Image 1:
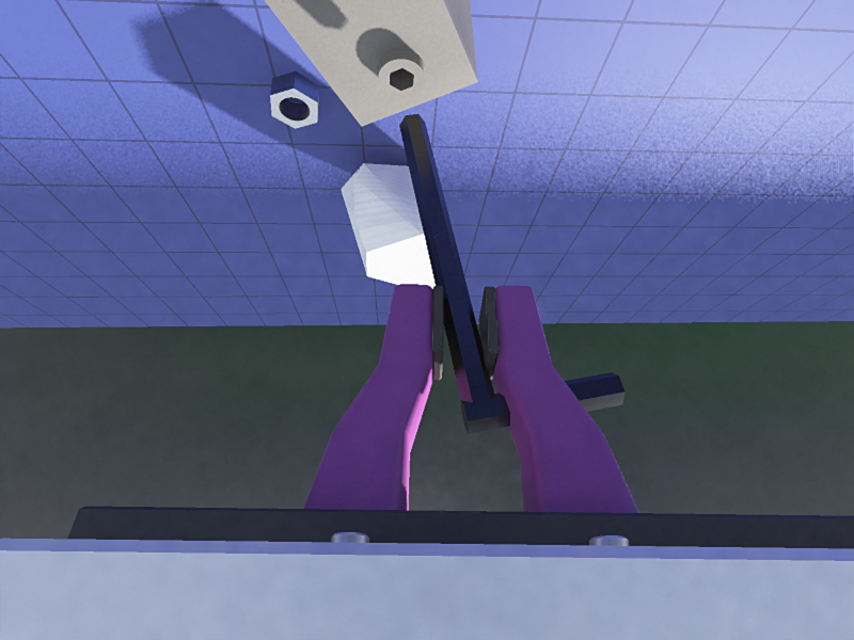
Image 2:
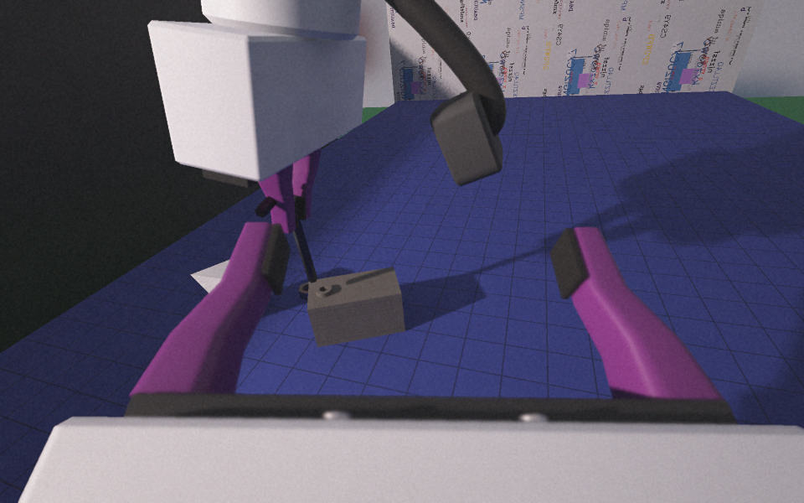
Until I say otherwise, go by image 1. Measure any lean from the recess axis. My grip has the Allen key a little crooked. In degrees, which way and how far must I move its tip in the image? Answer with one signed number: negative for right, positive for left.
-9°
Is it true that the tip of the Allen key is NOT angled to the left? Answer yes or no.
no
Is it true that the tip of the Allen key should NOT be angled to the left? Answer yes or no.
yes
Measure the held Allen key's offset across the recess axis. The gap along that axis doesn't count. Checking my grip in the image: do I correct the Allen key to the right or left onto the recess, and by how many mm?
Left, 2.4 mm
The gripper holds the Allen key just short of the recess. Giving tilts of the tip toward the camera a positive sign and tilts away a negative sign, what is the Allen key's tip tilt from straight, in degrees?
-3°
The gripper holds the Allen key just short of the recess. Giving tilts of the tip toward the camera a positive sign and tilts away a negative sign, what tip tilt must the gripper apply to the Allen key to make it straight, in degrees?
+3°
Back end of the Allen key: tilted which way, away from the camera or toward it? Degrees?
Toward the camera, 3°
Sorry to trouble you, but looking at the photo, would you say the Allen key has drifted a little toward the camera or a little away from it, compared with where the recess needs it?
away
